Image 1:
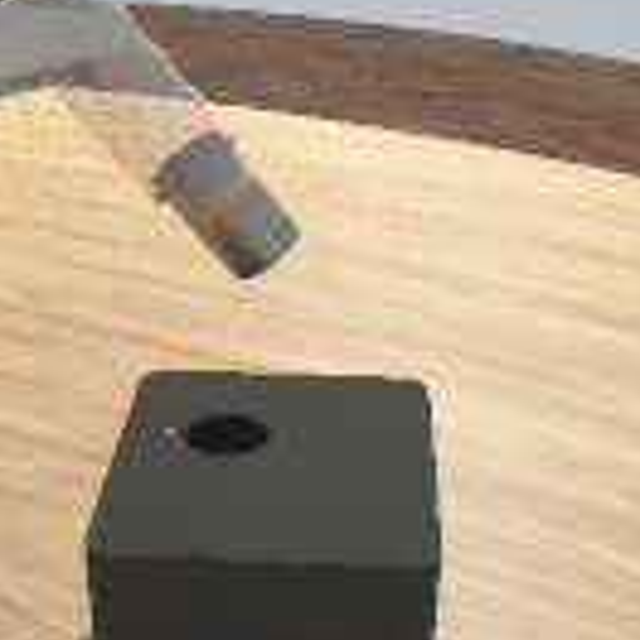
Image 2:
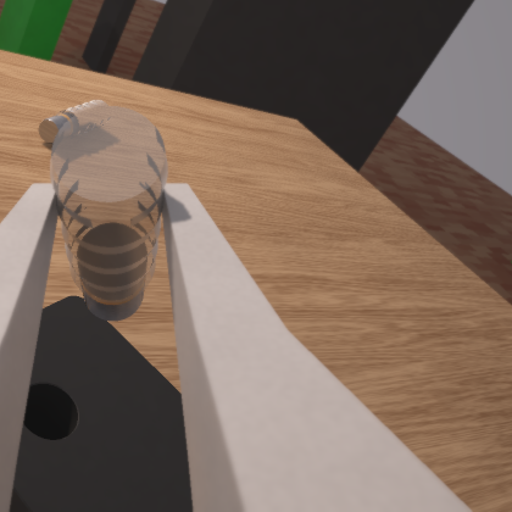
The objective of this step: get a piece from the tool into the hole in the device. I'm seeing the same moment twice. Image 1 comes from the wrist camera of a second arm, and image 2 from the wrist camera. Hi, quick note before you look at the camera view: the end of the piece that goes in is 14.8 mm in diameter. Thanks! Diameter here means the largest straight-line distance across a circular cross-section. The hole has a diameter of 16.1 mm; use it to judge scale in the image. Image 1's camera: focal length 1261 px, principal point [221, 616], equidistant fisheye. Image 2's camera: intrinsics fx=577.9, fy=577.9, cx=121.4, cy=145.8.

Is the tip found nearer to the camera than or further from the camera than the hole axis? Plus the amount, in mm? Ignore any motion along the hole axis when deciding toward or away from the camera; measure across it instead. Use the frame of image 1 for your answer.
further, 2 mm
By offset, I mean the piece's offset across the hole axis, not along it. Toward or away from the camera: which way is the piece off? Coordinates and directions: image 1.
Away from the camera
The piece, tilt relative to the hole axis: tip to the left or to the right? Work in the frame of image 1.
right
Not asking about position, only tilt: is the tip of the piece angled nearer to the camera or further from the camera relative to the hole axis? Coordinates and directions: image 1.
further
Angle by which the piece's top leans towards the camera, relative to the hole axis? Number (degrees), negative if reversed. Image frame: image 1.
2
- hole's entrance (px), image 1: [227, 433]
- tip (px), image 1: [268, 253]
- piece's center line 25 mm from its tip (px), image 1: [177, 150]
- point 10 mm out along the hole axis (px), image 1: [226, 387]
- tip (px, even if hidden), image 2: [113, 291]
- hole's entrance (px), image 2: [48, 409]
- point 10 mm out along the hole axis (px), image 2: [62, 384]
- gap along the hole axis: 36 mm
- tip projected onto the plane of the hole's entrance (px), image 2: [63, 389]
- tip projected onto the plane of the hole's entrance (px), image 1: [269, 428]
